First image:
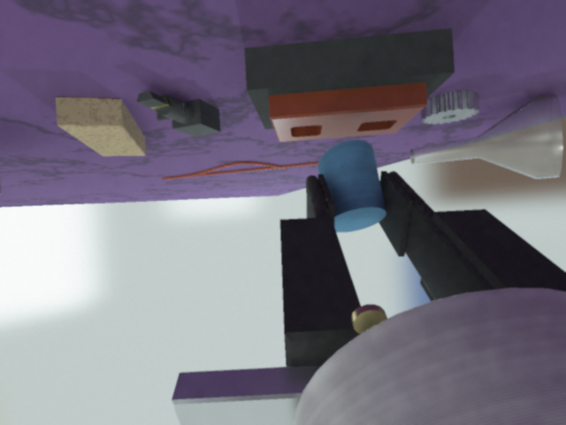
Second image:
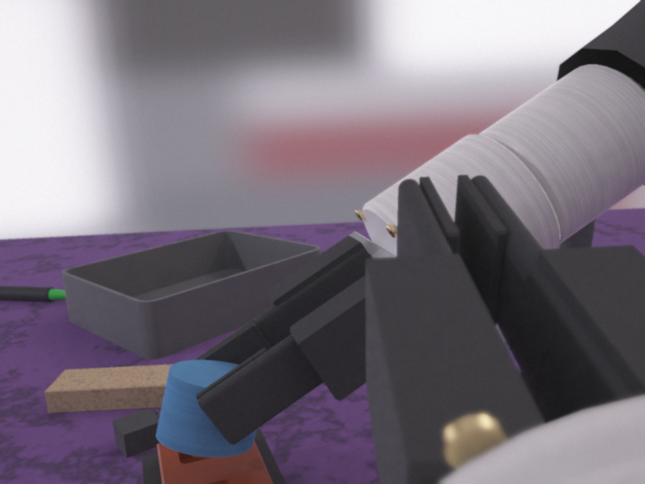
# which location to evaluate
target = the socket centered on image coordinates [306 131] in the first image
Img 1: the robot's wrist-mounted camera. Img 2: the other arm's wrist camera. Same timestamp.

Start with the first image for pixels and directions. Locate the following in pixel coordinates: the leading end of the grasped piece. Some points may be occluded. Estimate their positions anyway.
[342, 148]
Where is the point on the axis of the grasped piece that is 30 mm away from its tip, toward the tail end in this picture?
[354, 215]
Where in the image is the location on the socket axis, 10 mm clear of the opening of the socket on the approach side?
[307, 154]
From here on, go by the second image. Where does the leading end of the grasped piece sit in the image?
[202, 453]
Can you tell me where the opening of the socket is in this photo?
[201, 450]
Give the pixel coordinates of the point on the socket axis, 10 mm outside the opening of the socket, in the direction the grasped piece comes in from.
[198, 428]
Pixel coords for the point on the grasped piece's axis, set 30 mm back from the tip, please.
[218, 381]
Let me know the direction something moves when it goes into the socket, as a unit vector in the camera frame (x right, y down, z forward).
[0.05, 0.97, 0.25]
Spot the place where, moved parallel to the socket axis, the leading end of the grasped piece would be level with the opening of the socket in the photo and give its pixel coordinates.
[204, 472]
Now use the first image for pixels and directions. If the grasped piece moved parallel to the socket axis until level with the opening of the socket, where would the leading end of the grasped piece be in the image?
[341, 129]
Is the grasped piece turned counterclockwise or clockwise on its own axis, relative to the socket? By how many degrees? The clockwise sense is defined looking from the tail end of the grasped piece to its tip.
Clockwise, 4.1 deg
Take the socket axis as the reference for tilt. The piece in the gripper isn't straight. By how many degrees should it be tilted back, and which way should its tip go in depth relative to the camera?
16.1°, tip toward the camera
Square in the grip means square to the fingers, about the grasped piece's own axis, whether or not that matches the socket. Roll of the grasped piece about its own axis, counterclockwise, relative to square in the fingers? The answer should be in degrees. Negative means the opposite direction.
+0.5
